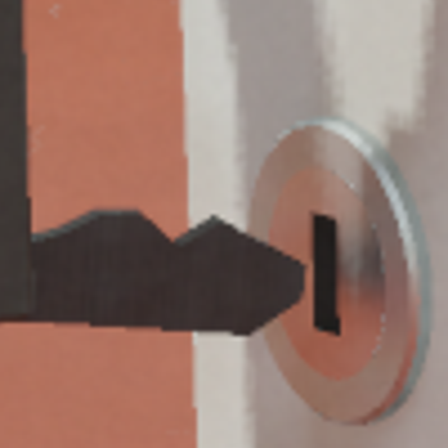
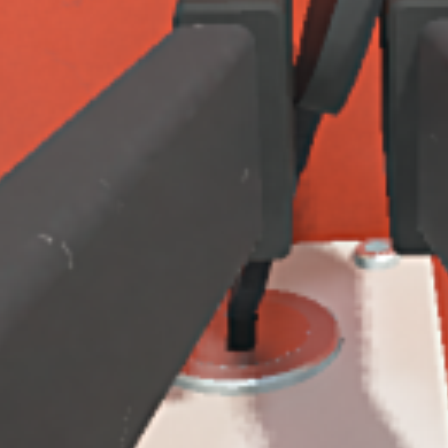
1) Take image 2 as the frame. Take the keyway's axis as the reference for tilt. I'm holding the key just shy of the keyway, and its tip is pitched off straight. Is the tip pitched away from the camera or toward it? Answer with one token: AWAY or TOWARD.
AWAY

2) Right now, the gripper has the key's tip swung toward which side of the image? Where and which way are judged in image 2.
Left

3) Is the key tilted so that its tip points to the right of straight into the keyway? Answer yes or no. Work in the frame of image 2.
no

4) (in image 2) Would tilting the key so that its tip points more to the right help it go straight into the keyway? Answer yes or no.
yes
